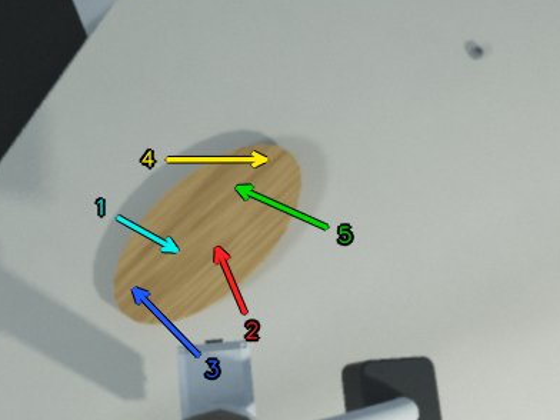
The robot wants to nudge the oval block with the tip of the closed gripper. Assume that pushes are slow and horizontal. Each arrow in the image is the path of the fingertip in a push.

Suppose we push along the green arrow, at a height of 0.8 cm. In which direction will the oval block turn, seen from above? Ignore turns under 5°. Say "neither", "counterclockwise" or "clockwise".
counterclockwise

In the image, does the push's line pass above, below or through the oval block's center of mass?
Above it

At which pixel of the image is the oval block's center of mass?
(209, 233)

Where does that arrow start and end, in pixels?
From (326, 227) to (238, 187)
